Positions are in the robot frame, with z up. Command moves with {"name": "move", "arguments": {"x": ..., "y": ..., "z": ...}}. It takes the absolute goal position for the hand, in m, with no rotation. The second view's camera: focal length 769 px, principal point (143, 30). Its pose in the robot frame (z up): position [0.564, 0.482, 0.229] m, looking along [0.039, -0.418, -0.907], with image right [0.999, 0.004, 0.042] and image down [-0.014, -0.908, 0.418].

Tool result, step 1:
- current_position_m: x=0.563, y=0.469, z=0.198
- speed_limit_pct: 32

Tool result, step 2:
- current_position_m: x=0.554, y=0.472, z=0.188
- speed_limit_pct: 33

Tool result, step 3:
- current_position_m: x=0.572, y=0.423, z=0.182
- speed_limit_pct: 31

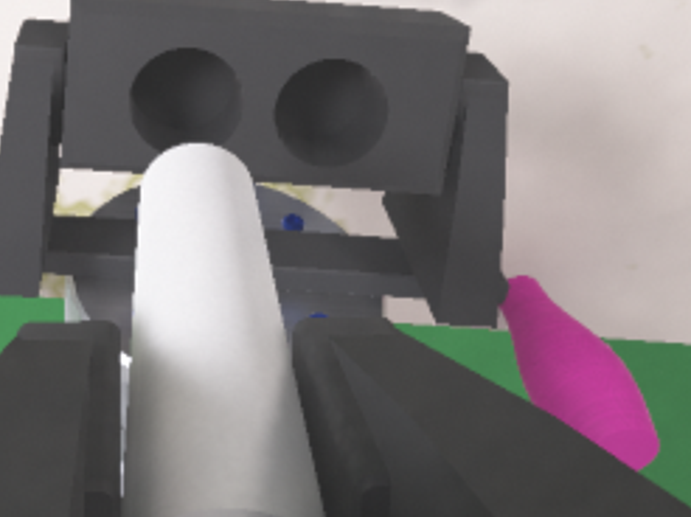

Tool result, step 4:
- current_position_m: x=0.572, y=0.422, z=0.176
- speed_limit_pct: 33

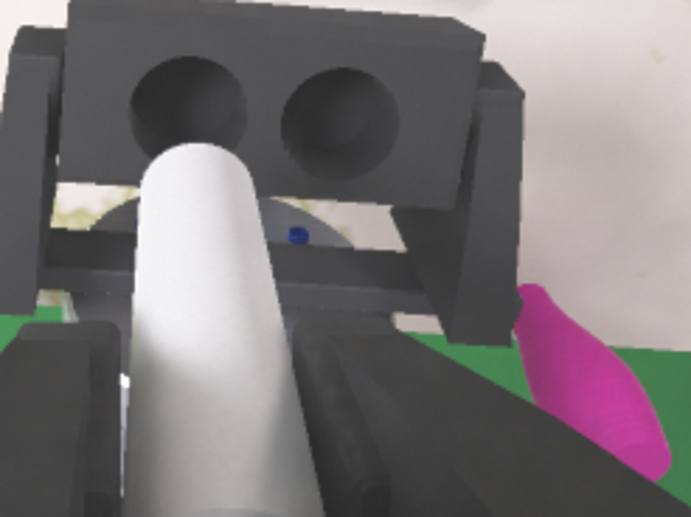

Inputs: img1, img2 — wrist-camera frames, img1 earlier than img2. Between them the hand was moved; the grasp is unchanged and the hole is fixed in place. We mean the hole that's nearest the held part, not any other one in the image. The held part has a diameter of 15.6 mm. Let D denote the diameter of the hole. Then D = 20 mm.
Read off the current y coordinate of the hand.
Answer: 0.422

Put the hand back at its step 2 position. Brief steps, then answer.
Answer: Now at x=0.572, y=0.422, z=0.176
Move by x=-0.018, y=0.050, z=0.012
x: 0.572 - 0.018 = 0.554
y: 0.422 + 0.050 = 0.472
z: 0.176 + 0.012 = 0.188
So: {"name": "move", "arguments": {"x": 0.554, "y": 0.472, "z": 0.188}}

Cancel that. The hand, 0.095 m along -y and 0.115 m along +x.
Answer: {"name": "move", "arguments": {"x": 0.687, "y": 0.327, "z": 0.176}}
